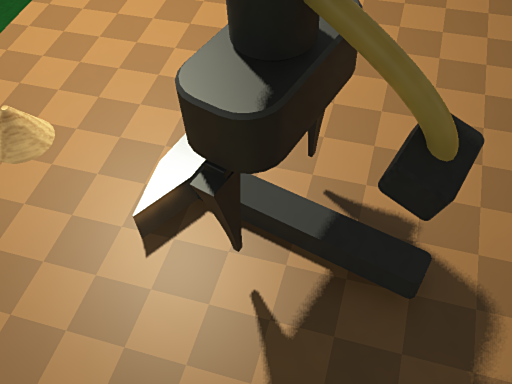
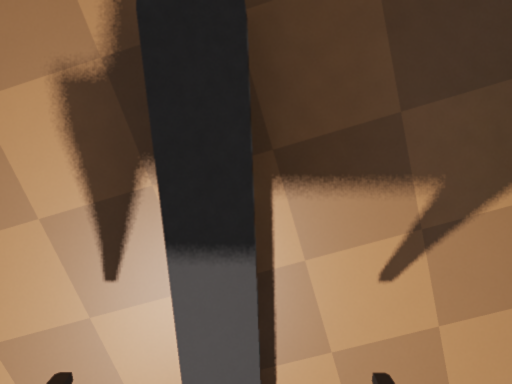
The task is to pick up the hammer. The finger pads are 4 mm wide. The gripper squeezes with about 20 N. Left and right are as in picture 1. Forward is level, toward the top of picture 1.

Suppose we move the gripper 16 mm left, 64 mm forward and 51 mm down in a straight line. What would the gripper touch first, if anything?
The table
